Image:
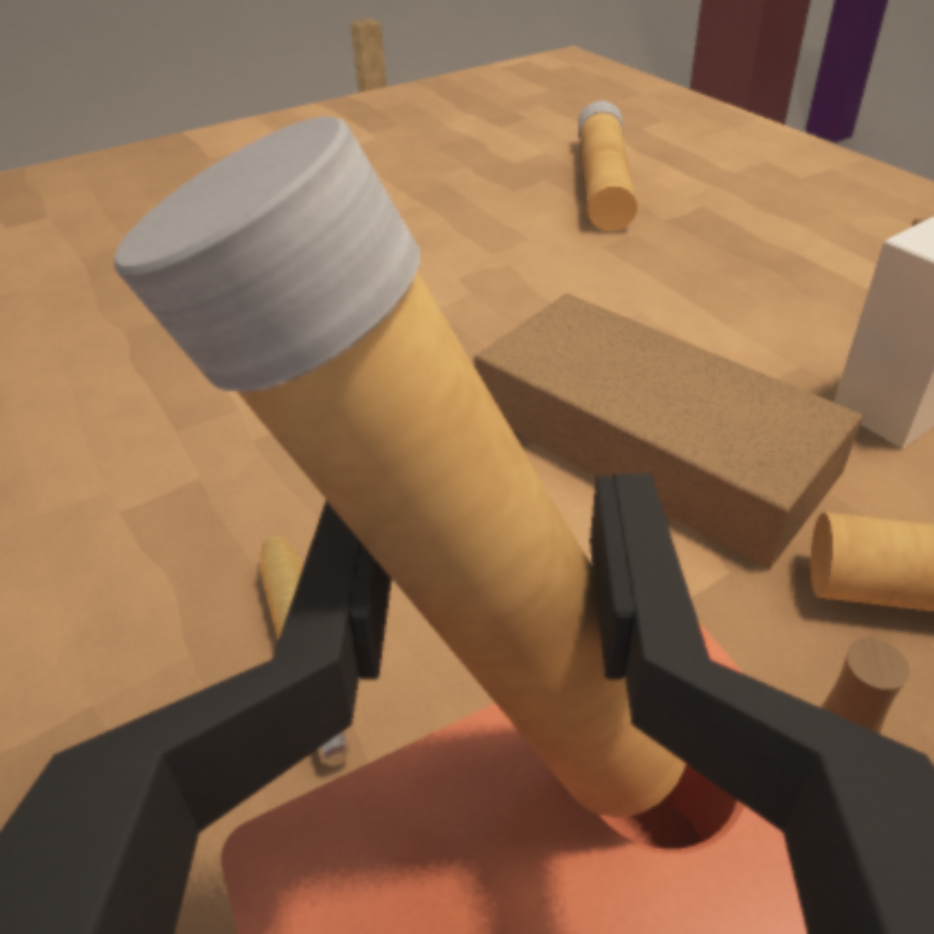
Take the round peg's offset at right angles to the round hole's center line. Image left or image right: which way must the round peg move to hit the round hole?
Image right
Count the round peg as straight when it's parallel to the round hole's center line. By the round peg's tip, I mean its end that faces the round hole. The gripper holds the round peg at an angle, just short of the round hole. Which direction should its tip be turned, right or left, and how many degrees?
Left, 23 degrees
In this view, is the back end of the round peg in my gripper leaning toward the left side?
Yes
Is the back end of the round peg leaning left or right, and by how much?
Left, 23°
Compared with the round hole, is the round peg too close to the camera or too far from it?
Too close
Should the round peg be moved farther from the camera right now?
Yes
